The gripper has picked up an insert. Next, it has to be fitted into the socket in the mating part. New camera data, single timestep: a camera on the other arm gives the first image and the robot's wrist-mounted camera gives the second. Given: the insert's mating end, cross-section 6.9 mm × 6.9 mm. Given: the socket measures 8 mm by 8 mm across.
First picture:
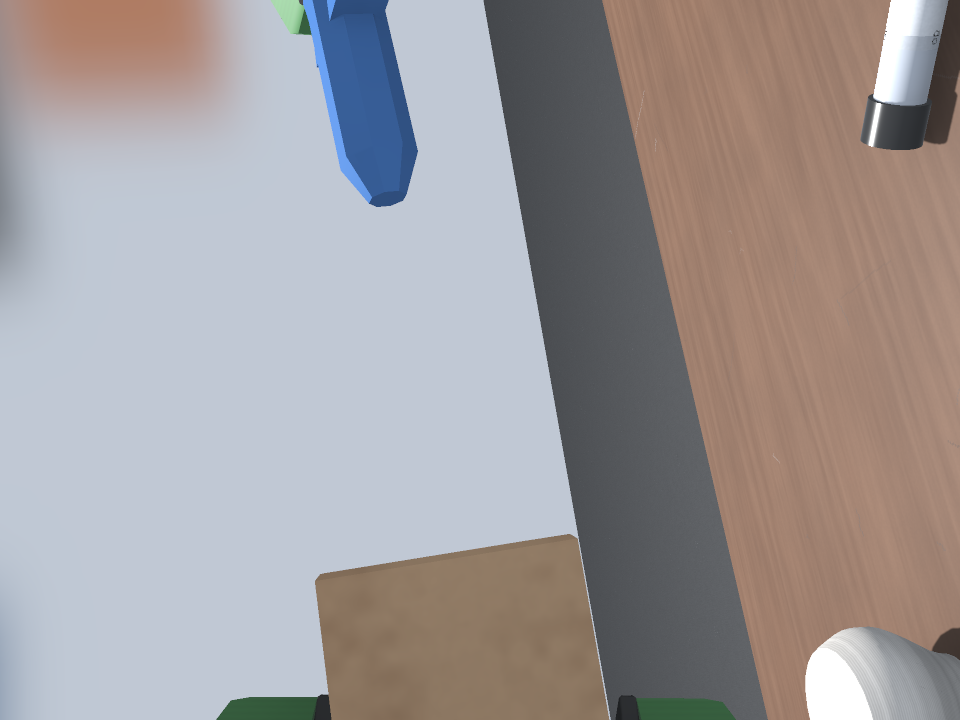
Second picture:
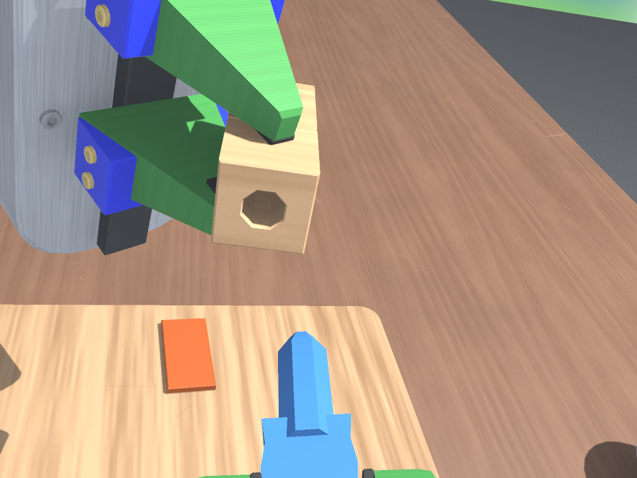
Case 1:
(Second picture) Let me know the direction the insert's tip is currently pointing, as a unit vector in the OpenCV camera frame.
[-0.06, -0.52, 0.85]
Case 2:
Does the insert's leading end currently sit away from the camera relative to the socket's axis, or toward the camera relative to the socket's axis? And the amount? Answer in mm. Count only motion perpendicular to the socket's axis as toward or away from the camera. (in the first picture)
Away, 7.3 mm
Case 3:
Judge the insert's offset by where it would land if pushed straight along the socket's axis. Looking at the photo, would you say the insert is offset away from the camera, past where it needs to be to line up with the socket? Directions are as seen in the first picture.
Yes
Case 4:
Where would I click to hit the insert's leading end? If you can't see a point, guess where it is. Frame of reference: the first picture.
(387, 199)
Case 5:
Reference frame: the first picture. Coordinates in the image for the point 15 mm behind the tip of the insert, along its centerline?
(355, 55)
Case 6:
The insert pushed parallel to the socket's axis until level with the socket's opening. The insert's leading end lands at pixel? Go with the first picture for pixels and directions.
(440, 554)
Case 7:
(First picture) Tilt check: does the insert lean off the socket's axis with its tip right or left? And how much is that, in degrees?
Right, 4 degrees
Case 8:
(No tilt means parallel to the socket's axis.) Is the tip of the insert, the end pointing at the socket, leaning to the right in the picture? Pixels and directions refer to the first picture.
Yes
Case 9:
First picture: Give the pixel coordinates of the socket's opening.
(435, 555)
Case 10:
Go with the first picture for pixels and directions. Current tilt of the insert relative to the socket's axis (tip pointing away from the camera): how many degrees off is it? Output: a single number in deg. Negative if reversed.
-1
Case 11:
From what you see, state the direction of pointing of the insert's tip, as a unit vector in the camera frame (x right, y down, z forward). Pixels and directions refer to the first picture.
[0.22, 0.95, -0.20]
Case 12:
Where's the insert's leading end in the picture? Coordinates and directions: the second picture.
(301, 340)
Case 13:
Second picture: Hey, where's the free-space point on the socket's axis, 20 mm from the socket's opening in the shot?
(258, 275)
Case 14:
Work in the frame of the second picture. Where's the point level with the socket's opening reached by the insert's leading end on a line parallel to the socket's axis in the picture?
(300, 219)
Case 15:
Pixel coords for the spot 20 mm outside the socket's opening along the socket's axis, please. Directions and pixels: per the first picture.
(400, 312)
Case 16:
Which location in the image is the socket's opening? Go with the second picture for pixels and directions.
(263, 210)
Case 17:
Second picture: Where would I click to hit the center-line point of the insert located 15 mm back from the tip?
(306, 416)
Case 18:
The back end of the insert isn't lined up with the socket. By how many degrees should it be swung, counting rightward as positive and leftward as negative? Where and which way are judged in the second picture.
-2°
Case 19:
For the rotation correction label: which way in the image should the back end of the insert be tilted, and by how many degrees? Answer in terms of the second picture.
Left, 2°
